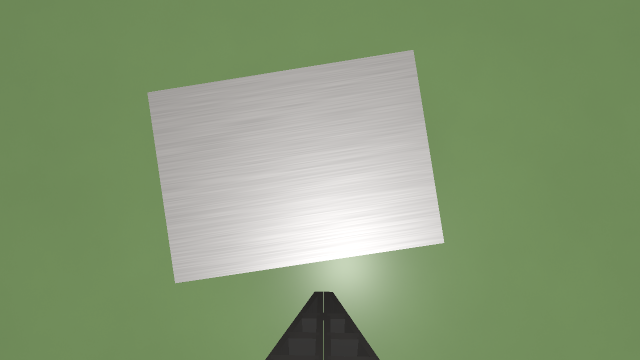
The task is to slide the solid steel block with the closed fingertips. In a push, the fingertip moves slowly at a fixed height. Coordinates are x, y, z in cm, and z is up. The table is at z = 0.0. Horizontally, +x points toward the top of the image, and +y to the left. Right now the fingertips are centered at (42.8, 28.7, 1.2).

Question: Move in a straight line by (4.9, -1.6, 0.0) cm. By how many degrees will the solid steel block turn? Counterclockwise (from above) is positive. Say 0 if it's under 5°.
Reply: 21
